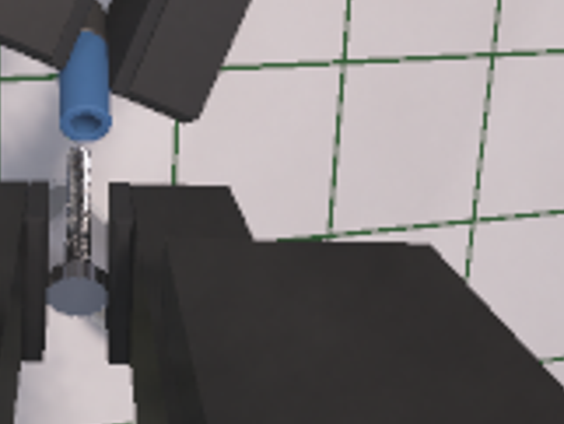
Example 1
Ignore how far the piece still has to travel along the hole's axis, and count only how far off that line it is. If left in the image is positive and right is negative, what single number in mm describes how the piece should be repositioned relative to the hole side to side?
-1 mm

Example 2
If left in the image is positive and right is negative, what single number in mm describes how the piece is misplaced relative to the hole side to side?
+1 mm

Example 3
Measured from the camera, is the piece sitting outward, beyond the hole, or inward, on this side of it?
Inward

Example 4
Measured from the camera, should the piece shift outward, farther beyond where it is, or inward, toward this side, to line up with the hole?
Outward

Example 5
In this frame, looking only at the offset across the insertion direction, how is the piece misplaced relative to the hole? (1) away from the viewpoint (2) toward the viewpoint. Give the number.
2

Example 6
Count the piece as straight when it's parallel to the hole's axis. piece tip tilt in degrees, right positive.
2

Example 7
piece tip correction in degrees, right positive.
-2
